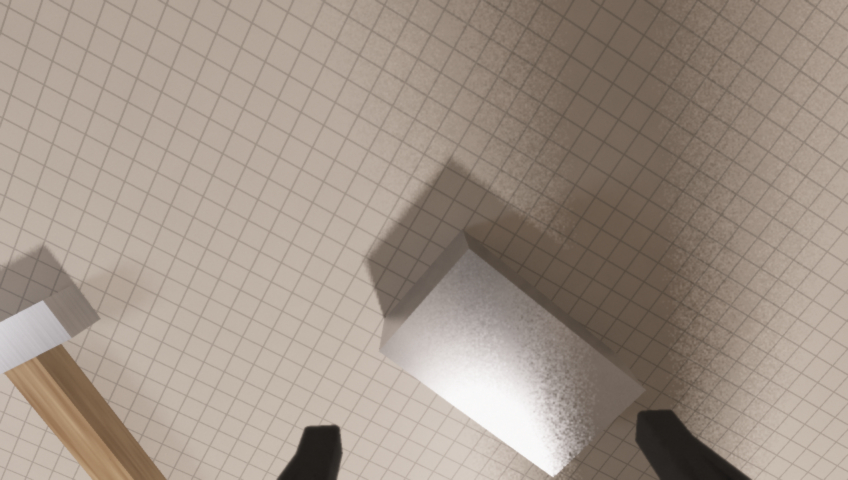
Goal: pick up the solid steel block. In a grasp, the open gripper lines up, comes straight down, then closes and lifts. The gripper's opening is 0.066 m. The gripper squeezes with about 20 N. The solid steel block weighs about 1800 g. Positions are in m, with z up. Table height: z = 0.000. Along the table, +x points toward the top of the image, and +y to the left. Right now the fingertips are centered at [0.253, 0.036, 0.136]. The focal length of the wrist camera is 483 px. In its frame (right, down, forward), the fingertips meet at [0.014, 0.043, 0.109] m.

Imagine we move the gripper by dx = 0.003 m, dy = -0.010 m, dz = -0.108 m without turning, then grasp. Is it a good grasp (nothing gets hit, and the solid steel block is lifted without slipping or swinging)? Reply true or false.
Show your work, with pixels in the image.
Open fingertips: [402, 268] and [552, 261]
Their height above the table: 0.028 m
Way in: clear.
The fingers overlap it by 0.006 m from their tips.
They meet a corner or a slope.
That's too steep for friction to hold.
Answer: false
